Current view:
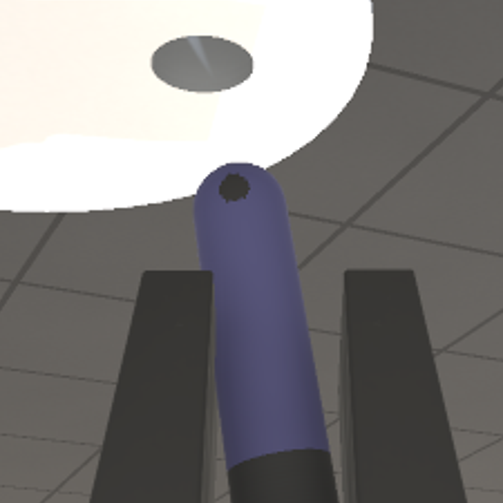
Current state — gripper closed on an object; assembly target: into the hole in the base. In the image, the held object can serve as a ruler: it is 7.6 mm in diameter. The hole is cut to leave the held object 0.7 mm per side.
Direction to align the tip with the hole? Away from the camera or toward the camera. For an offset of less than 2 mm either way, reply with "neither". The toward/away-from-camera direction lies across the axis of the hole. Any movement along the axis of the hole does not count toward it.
neither
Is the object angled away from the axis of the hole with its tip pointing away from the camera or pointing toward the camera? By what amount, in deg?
2.2 deg toward
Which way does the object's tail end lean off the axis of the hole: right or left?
Right
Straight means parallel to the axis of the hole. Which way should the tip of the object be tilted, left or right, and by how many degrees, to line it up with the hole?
Right, 9.2 degrees
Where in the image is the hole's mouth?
(202,64)
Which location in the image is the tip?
(233,167)
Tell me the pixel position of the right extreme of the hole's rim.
(254,66)
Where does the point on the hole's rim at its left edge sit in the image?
(150,63)
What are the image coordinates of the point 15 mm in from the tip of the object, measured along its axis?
(260,344)
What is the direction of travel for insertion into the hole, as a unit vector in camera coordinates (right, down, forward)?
[-0.02, -0.82, 0.58]
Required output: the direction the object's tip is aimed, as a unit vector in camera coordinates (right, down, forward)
[-0.17, -0.83, 0.53]
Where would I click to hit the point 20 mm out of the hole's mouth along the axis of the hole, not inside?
(193,283)
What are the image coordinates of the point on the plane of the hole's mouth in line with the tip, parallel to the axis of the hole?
(235,70)
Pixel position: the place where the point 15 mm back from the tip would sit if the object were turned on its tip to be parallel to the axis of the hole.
(229,344)
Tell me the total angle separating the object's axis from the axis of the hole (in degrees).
9.4
